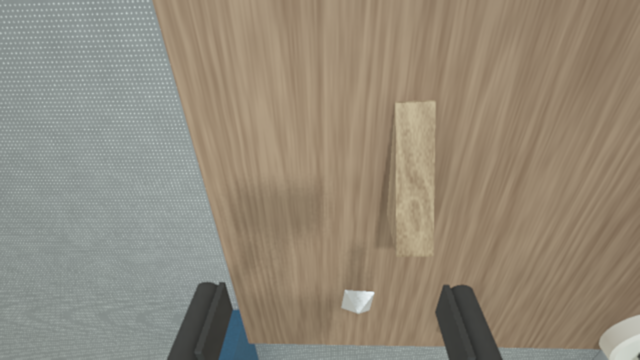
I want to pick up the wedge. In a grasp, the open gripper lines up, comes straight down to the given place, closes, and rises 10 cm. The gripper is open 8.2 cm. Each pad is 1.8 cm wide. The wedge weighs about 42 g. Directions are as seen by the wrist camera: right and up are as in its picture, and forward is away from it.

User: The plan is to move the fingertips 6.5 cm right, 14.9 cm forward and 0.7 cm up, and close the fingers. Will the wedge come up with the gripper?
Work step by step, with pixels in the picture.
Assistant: Open fingertips: [353, 225] and [449, 225]
Their height above the table: 0.5 cm
Way in: clear.
The fingers overlap it by 4.3 cm from their tips.
Width at the pads: 2.0 cm
Once gripped, the pads press on it about 5° from head-on.
Weight: about 42 g
Center of mass: [410, 191], 3.7 cm horizontally from the middle of where it's gripped
The pads can hold that.
Answer: Yes.

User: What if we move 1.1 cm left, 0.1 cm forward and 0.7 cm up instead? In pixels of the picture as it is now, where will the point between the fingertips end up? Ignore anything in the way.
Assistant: [304, 277]

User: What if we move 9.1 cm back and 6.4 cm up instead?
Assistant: [366, 9]

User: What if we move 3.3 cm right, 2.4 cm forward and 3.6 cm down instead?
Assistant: [400, 354]
